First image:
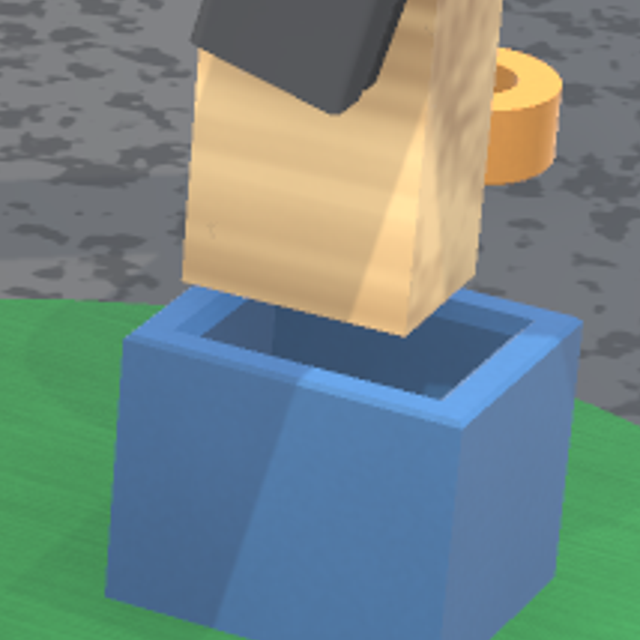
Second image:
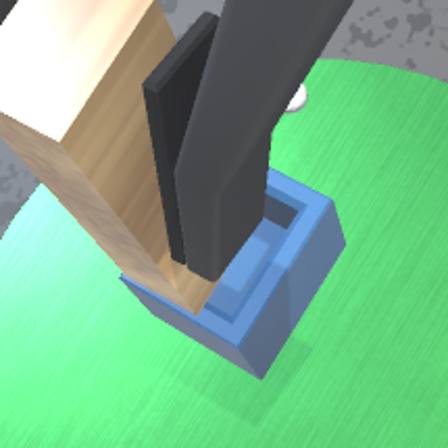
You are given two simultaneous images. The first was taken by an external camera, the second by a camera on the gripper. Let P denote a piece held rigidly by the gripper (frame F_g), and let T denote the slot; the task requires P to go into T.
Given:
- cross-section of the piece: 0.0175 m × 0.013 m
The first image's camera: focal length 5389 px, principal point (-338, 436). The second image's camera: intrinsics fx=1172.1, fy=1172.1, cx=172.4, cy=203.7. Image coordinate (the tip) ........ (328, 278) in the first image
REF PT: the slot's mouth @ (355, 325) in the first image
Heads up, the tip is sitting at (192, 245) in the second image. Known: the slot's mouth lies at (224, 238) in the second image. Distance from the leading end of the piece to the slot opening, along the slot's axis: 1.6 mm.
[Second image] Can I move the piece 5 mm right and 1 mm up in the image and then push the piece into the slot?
Yes. It's already straight, so go ahead.
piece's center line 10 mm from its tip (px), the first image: (339, 151)
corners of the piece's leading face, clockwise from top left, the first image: (181, 281), (255, 222), (474, 275), (405, 337)
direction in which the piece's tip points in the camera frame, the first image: [-0.03, 0.90, 0.43]
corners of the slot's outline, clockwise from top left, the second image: (218, 165), (298, 208), (230, 314), (151, 268)
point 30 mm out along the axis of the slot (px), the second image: (179, 160)
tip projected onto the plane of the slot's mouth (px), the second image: (194, 249)
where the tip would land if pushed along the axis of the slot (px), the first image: (326, 299)
